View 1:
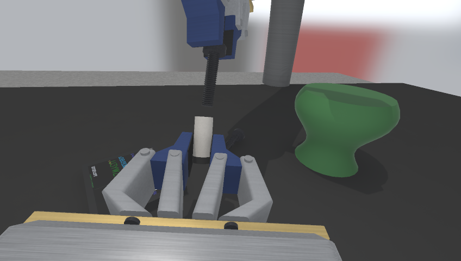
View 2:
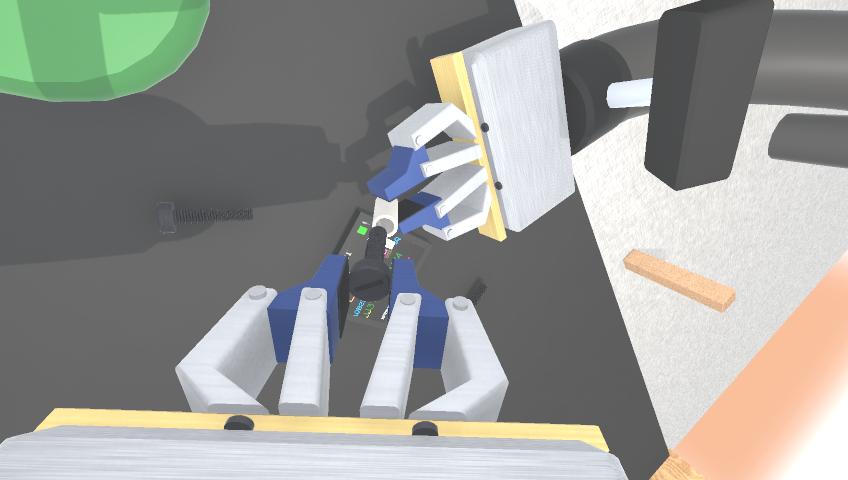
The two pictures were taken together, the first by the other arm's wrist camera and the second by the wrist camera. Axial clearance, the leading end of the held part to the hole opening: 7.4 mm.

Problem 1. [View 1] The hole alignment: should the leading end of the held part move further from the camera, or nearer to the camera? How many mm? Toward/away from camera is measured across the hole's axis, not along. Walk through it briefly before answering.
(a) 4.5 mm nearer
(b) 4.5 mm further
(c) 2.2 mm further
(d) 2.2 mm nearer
View 1: tip at (207,106), hole at (204,117)
View 2: tip at (378,233), hole at (385,226)
Let g be the gap along the axis, d the offset away from view 1's camera, and s the offset to the right in view 1
s ≈ 1.6 mm
In view 1 it looks 7.3 mm out along the axis: 1.0 g - 0.03 d = 7.3
In view 2 it looks -2.7 mm across the axis (right is positive): -0.87 d - 0.49 s = -2.7
Solving: g = 7.4 mm, d = 2.2 mm
Answer: d

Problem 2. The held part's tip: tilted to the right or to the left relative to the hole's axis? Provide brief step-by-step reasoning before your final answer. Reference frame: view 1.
Tip at (207,106)
30 mm back along its center line: (213,61)
If it were straight, that would be at (209,60)
The difference has a component of 3.3 px to the right
At about 1.53 px/mm, that's 3.3 / 1.53 = 2.2 mm
Its tail end leans asin(2.2 / 30) = 4° that way, so its tip points to the left
Answer: left
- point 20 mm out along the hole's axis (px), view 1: (205,86)
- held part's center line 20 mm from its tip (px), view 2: (374,255)
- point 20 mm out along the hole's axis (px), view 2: (383,249)
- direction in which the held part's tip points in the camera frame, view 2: [-0.03, -0.46, 0.89]
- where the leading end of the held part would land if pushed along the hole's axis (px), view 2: (379,225)
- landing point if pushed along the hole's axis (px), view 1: (206,117)

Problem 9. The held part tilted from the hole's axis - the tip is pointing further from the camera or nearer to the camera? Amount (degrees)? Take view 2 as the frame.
4° further
